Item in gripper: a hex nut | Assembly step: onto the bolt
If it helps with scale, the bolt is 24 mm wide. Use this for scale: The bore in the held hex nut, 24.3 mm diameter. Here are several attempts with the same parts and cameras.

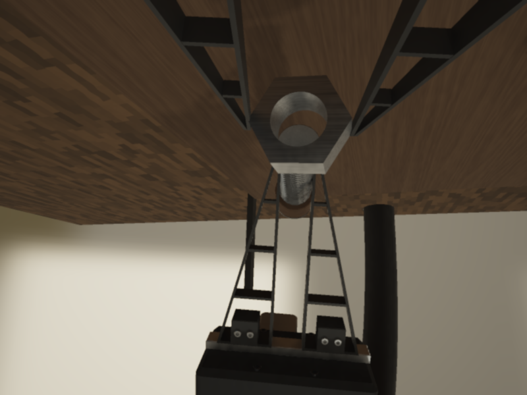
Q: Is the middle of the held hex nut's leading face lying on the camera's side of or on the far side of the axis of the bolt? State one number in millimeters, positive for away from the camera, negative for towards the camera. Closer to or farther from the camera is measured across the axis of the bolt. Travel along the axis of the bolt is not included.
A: -0.5
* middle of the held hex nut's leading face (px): (303, 134)
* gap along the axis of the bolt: 13.8 mm

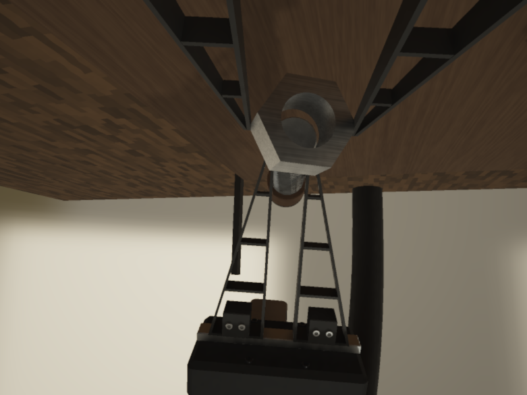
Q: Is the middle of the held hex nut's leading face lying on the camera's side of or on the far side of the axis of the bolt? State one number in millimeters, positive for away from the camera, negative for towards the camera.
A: 0.0
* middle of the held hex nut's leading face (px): (294, 133)
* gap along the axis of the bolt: 6.4 mm

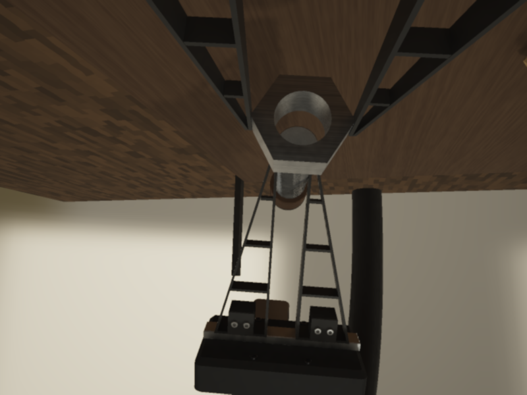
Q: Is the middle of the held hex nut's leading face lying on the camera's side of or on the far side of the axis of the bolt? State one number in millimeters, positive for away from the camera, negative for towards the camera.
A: 0.0
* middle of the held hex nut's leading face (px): (299, 134)
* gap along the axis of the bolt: 17.4 mm

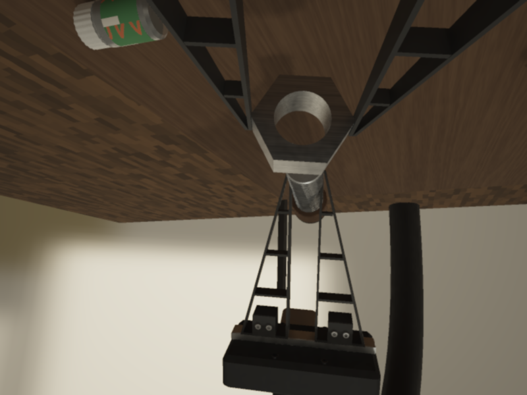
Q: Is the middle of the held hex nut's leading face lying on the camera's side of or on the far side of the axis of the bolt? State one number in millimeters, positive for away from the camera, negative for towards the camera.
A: -0.1
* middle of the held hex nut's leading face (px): (299, 134)
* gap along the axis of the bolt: 46.5 mm

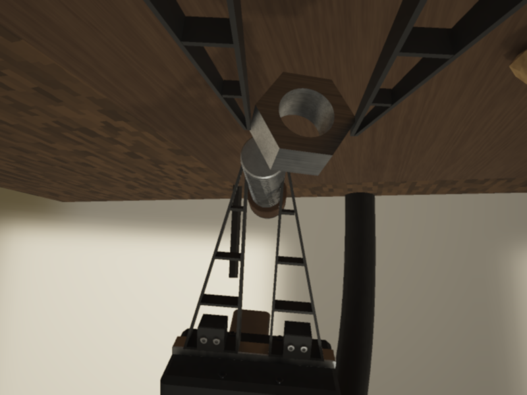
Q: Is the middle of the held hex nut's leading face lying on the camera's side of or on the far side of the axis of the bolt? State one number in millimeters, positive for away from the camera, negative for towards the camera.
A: +7.7
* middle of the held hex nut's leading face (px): (295, 136)
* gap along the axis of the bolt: 7.8 mm

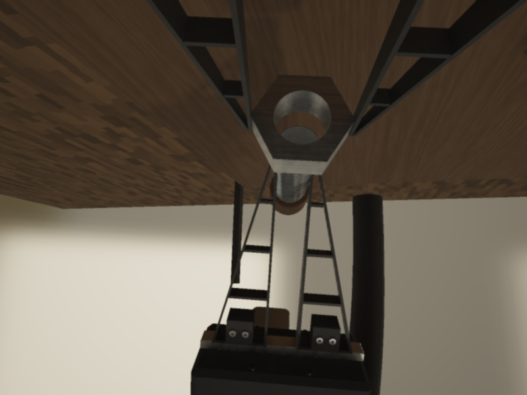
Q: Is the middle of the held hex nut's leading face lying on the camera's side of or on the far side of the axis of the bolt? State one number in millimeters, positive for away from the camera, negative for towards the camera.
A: +2.3
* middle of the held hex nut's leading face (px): (299, 134)
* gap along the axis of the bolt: 10.1 mm

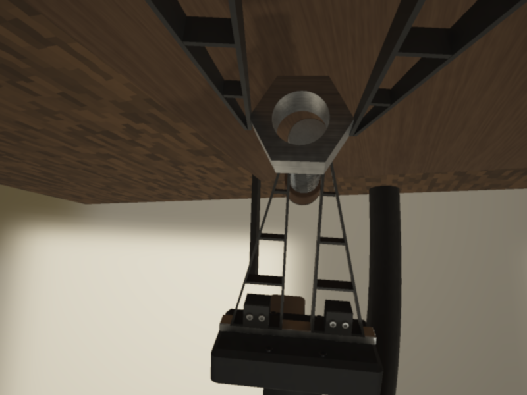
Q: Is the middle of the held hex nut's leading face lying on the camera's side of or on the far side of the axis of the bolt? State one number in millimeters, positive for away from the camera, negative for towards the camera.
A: -5.4
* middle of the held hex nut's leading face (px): (301, 134)
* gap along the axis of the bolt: 18.2 mm

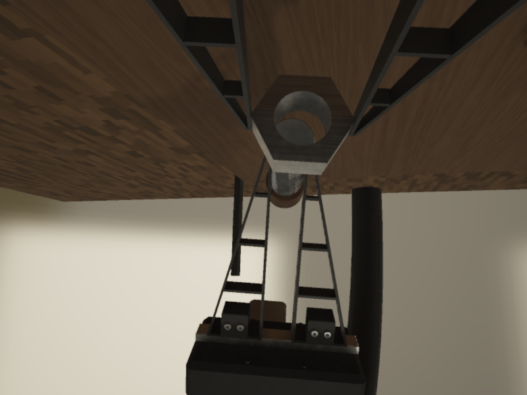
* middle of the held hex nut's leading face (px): (299, 134)
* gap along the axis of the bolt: 7.3 mm
